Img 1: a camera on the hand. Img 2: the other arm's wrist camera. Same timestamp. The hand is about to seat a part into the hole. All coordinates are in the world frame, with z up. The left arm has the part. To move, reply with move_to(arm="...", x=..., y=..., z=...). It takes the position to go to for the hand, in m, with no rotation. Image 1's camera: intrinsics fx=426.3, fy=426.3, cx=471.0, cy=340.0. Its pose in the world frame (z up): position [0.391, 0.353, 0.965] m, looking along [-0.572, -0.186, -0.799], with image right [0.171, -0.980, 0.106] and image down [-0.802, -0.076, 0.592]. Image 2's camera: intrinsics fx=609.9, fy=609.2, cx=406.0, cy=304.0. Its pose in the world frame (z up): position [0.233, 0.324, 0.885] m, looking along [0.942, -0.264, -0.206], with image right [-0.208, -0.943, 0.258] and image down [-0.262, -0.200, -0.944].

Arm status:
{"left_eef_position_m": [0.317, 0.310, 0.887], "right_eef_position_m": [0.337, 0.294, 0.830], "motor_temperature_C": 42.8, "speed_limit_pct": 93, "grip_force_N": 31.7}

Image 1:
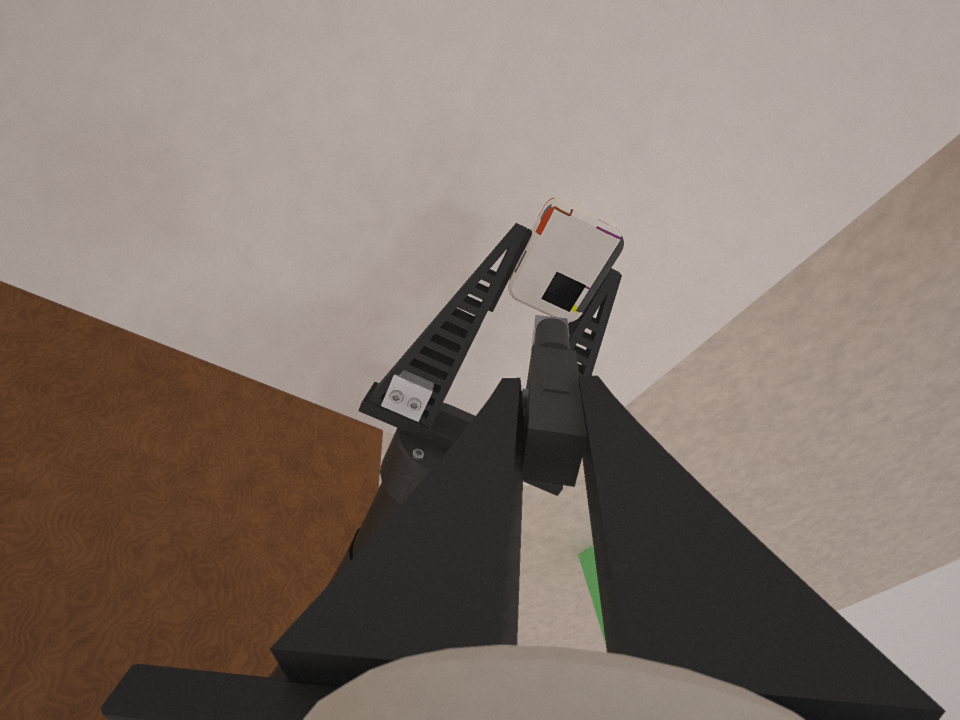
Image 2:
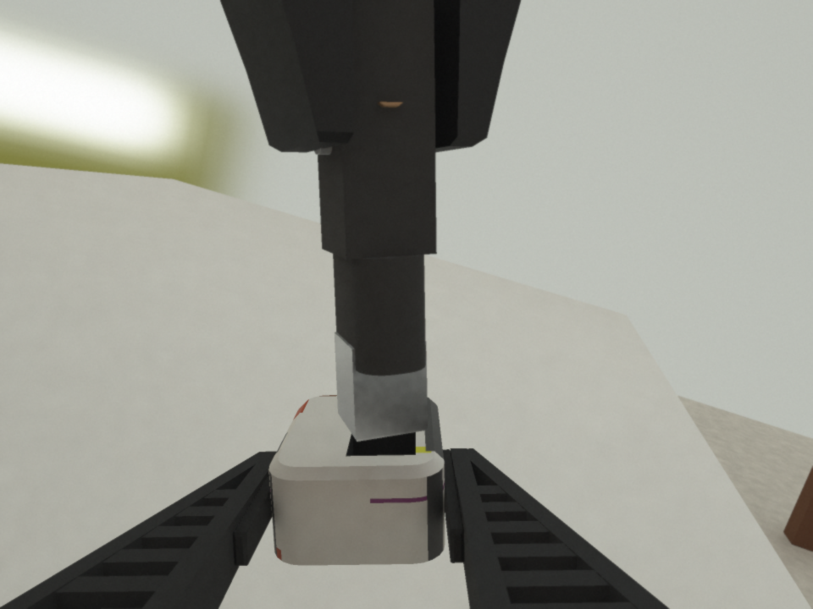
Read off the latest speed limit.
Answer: 93%

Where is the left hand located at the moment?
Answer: [0.317, 0.310, 0.887]

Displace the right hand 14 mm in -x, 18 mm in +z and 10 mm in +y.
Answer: move_to(arm="right", x=0.323, y=0.304, z=0.848)
